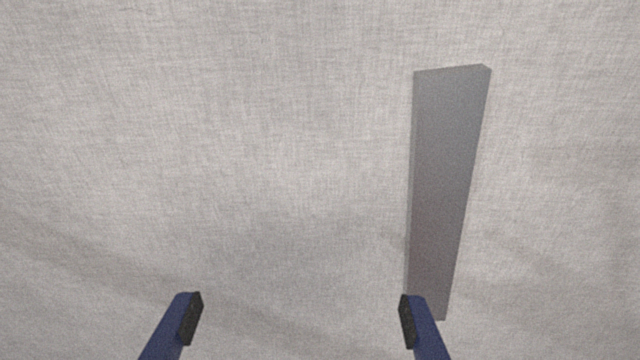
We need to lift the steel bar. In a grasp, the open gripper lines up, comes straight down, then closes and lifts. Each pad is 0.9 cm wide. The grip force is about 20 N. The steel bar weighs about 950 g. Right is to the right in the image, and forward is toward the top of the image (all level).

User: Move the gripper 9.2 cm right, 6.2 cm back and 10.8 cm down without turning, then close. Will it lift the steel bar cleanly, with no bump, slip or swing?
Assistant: Yes

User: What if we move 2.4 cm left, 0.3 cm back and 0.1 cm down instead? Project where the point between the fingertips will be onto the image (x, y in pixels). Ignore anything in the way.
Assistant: (238, 301)

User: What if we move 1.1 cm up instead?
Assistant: (298, 328)

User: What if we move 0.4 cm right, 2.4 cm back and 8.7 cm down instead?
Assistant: (316, 203)

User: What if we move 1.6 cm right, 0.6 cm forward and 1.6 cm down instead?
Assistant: (341, 255)

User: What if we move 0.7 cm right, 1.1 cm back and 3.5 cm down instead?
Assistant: (321, 249)
